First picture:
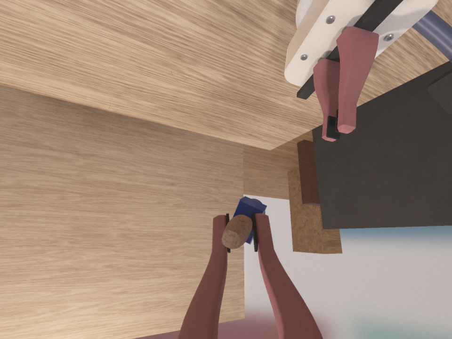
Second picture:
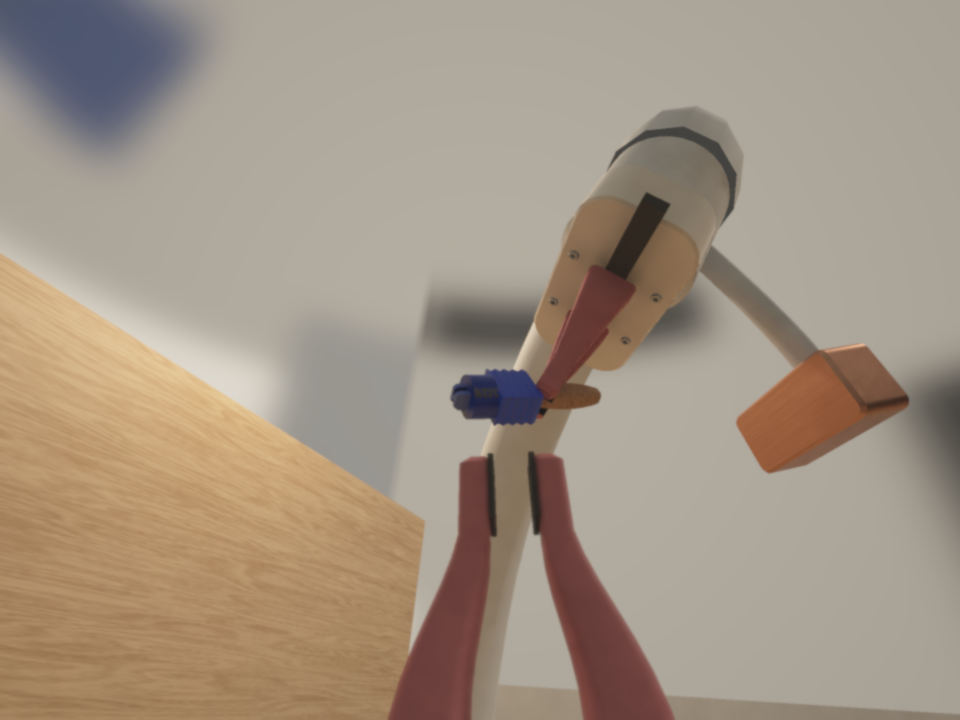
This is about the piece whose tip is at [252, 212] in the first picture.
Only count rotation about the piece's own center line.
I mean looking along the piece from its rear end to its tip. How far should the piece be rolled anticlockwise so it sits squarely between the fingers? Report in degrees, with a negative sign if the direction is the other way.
26
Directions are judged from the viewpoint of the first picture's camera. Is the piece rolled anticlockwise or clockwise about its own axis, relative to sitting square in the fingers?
Clockwise
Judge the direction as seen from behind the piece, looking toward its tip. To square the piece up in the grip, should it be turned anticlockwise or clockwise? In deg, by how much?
Anticlockwise, 26°
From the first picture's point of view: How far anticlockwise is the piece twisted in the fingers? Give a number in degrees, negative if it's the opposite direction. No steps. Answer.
-26
